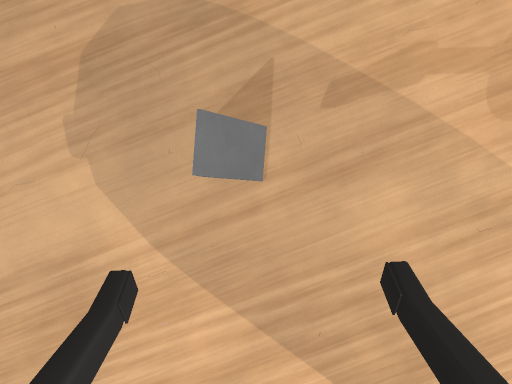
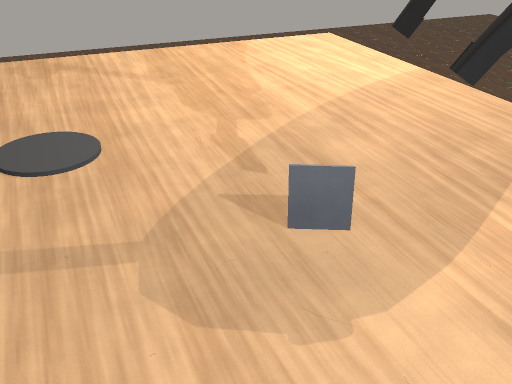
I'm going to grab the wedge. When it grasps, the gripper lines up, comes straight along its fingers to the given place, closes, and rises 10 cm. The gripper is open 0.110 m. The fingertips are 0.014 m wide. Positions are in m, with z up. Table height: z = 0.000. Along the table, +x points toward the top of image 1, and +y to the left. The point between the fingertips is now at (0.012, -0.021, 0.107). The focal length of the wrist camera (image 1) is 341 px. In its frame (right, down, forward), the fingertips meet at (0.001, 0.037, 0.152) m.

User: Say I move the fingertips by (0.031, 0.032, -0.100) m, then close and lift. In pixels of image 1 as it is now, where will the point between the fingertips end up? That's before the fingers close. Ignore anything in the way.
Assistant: (214, 198)

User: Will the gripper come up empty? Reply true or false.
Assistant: true

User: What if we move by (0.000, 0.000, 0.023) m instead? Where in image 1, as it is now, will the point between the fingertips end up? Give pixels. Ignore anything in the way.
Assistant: (259, 292)

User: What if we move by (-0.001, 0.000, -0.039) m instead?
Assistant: (258, 259)
